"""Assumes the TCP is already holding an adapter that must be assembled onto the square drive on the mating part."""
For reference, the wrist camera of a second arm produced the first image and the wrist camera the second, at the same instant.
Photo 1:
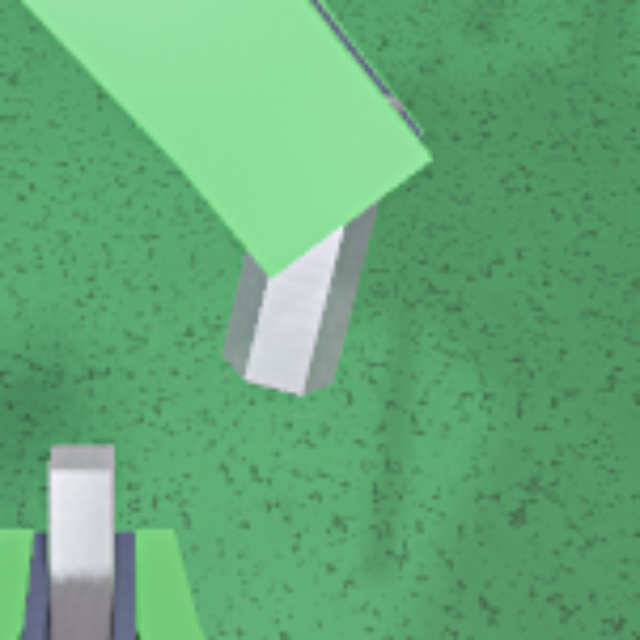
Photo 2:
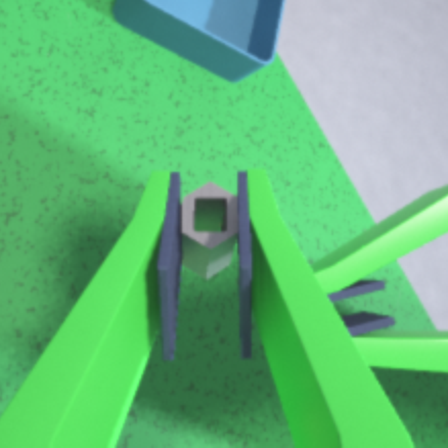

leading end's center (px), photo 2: (205, 250)
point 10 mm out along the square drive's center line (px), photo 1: (81, 359)
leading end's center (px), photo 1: (276, 371)
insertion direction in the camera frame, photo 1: [0.00, 0.99, 0.12]
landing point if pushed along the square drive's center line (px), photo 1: (276, 383)
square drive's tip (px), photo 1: (82, 458)
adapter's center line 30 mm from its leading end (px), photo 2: (209, 218)
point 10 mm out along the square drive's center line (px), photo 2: (323, 334)
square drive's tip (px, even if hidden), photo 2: (316, 328)
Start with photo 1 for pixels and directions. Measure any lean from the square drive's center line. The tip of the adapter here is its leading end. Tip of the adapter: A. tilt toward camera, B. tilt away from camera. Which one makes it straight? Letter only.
A
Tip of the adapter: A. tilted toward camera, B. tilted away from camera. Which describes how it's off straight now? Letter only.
B
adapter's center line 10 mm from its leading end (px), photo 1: (296, 290)
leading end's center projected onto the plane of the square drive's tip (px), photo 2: (206, 250)
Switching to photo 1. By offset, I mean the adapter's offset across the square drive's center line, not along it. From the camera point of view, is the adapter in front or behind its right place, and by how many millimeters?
Behind, 23.6 mm
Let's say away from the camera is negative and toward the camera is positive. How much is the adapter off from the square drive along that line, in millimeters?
-23.6 mm
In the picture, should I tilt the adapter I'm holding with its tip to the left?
No
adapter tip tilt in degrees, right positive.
-12
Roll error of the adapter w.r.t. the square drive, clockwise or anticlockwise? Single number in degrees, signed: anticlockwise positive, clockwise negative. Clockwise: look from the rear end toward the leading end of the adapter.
-10
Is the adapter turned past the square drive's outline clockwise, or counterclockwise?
clockwise
